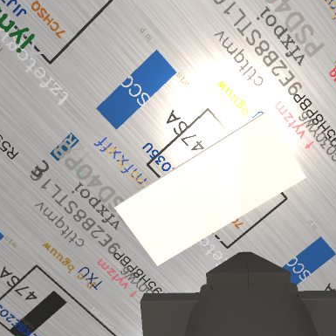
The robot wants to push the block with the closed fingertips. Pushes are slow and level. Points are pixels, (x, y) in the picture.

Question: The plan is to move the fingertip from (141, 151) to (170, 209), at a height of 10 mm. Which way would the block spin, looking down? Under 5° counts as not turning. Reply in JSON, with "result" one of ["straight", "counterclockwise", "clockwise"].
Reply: {"result": "counterclockwise"}
